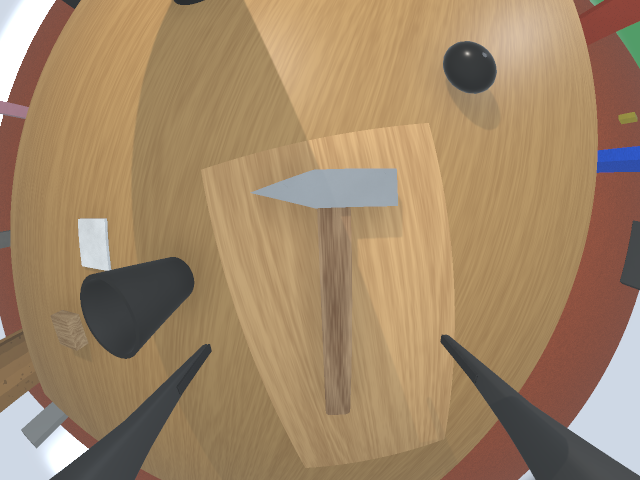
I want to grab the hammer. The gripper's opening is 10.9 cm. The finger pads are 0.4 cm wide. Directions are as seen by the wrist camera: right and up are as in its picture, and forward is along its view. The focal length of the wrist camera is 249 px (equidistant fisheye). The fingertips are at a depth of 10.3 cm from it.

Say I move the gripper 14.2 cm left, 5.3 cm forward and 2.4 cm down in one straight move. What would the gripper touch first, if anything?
The cup

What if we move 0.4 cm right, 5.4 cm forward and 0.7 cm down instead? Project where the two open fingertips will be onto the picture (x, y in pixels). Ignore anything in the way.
(249, 326) and (410, 319)

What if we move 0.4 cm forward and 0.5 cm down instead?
(215, 353) and (435, 344)
